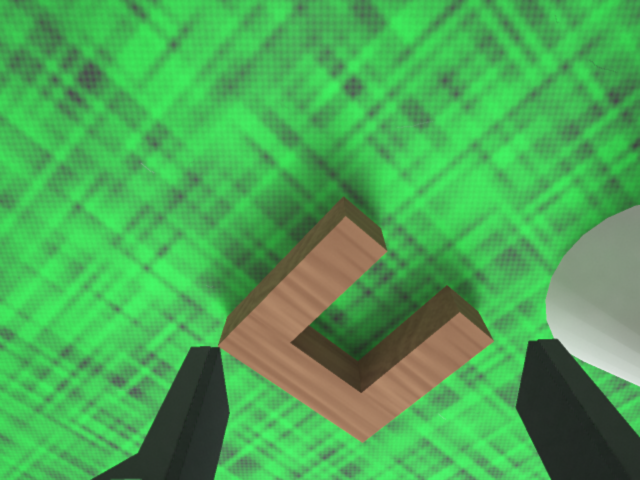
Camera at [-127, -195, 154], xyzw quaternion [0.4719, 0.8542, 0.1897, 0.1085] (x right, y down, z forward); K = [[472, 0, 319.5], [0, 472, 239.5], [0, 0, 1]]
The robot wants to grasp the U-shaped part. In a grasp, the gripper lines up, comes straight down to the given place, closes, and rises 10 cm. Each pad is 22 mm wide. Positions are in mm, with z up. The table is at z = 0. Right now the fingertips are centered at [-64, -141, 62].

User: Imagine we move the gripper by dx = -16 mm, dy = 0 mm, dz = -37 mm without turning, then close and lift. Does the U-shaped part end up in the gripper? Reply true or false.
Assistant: false

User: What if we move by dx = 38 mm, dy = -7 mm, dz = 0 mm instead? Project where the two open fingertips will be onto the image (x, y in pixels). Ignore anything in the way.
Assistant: [140, 460] and [407, 455]

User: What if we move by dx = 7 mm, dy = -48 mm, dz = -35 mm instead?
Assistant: [94, 249] and [339, 243]

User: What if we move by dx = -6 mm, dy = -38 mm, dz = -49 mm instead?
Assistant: [159, 213] and [387, 206]

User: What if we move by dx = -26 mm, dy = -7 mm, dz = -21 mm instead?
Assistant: [259, 251] and [536, 244]

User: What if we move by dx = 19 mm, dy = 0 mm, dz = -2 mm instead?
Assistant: [194, 421] and [470, 416]

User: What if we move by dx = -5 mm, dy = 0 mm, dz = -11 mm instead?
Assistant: [241, 340] and [517, 334]
